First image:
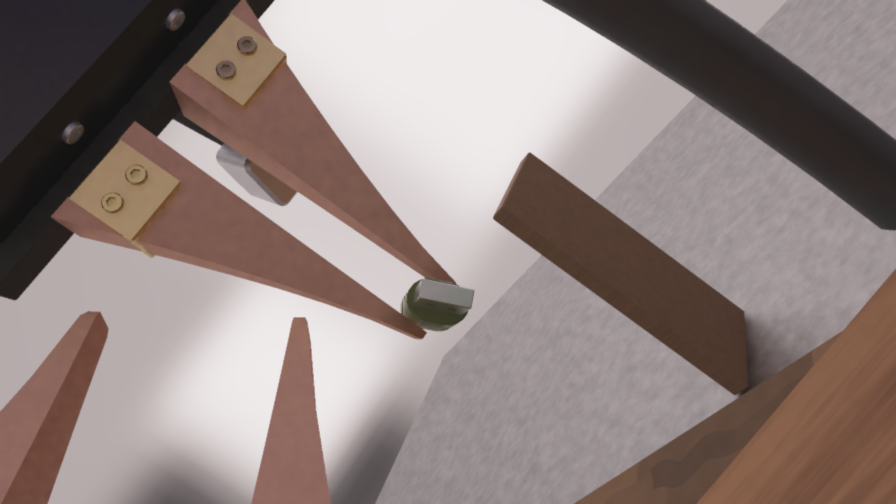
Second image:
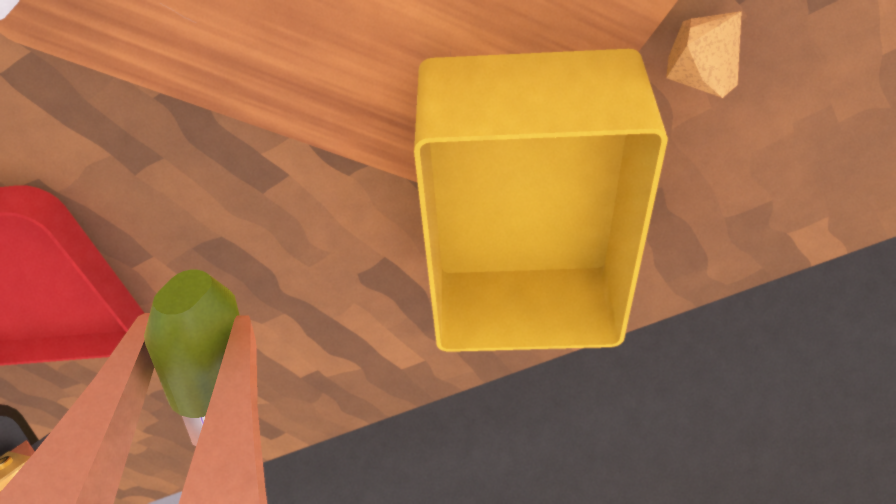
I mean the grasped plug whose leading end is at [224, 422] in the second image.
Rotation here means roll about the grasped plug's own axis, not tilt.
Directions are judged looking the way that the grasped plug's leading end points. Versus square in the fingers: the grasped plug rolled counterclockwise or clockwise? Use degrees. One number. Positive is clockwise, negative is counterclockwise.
23
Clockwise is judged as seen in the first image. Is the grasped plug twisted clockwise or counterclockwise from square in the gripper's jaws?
counterclockwise
